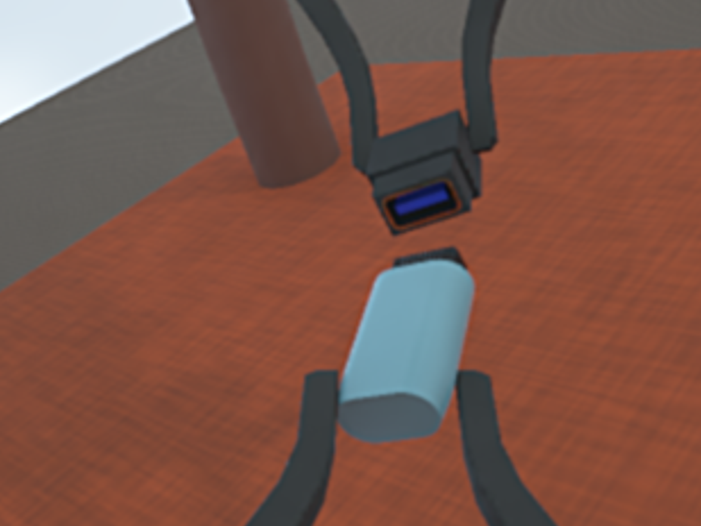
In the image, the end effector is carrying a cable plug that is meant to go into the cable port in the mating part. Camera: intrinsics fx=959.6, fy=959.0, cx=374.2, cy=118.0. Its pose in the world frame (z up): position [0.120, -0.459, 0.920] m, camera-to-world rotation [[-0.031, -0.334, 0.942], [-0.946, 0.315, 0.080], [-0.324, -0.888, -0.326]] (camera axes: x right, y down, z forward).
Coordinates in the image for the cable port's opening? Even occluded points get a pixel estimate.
(421, 204)

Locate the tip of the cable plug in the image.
(430, 264)

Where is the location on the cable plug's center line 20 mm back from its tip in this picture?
(409, 338)

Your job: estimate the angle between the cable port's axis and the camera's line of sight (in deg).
31.6

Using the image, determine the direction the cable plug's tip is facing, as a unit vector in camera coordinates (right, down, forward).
[0.23, -0.53, 0.82]

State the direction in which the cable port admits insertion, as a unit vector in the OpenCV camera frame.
[0.10, -0.44, 0.89]

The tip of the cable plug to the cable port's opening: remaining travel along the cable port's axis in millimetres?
13.0 mm

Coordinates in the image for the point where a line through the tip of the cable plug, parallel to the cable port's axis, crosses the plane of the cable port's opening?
(433, 227)

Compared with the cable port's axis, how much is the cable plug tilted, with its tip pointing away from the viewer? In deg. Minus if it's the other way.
-6.9

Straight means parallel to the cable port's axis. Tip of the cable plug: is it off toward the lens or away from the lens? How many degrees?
Toward the lens, 6.9°

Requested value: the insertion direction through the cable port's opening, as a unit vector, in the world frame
[0.98, -0.17, 0.07]

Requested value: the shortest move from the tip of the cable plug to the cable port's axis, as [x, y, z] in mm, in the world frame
[-0.3, 0.8, 5.9]

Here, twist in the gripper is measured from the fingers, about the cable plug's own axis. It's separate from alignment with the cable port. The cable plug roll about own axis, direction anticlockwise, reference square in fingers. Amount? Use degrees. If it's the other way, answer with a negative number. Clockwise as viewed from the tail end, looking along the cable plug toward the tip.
25.5

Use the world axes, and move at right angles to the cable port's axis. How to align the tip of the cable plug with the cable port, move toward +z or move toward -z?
+z

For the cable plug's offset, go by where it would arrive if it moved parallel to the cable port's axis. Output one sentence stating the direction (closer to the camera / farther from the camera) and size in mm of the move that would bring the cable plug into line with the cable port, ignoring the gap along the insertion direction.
Move it 5.2 mm closer to the camera.

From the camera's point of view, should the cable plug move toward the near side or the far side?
Toward the near side.

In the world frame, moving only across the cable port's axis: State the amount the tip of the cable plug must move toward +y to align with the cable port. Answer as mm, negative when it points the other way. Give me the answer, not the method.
0.8

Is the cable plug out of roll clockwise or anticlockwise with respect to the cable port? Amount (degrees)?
0.2 degrees clockwise

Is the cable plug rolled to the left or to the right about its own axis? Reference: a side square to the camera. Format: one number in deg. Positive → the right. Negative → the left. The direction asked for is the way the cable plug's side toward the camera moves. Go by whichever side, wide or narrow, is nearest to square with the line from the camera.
-35.3
